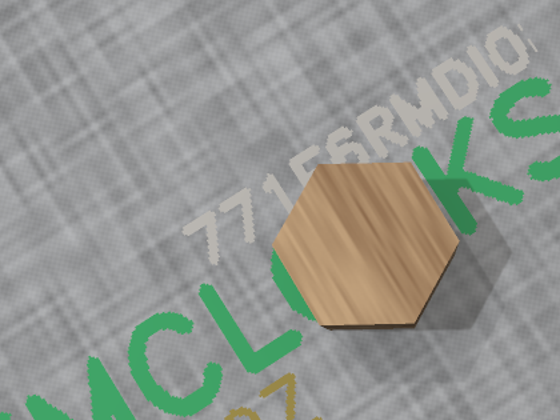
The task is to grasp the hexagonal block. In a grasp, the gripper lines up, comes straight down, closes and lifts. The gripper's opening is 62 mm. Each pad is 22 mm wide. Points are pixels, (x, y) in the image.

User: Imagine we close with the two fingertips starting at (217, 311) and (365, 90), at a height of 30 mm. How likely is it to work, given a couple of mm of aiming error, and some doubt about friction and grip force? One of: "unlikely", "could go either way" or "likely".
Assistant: could go either way
